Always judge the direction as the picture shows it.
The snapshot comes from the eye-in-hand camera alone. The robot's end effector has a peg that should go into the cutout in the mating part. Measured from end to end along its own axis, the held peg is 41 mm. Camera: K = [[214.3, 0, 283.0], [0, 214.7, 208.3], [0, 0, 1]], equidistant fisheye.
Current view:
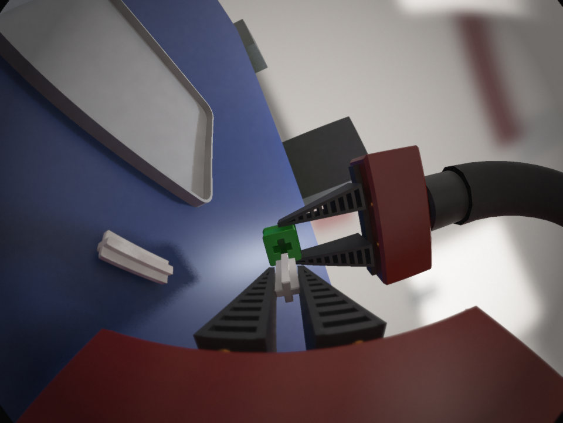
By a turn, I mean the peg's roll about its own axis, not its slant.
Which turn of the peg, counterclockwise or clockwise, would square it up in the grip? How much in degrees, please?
6° clockwise
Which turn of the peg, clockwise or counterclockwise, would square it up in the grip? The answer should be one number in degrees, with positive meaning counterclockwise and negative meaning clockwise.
-6
